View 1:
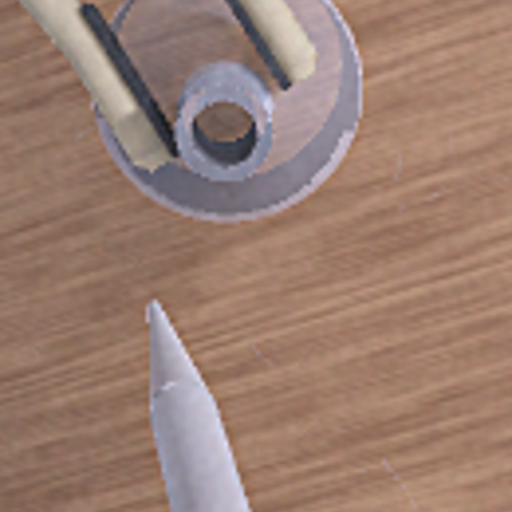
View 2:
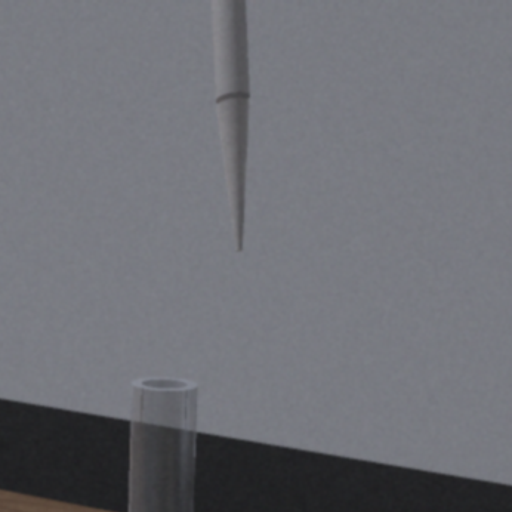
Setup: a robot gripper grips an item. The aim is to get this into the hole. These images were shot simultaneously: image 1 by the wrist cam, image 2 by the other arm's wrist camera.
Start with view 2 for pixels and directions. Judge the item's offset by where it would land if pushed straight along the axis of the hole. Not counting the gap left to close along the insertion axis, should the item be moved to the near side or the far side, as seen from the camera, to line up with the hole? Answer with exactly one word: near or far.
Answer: near
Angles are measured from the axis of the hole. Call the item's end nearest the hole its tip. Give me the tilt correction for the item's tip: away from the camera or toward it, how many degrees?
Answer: Away from the camera, 11°
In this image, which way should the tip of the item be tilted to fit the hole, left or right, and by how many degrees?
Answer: Left, 4 degrees
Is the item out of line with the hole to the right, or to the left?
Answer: right
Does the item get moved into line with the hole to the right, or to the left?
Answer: left
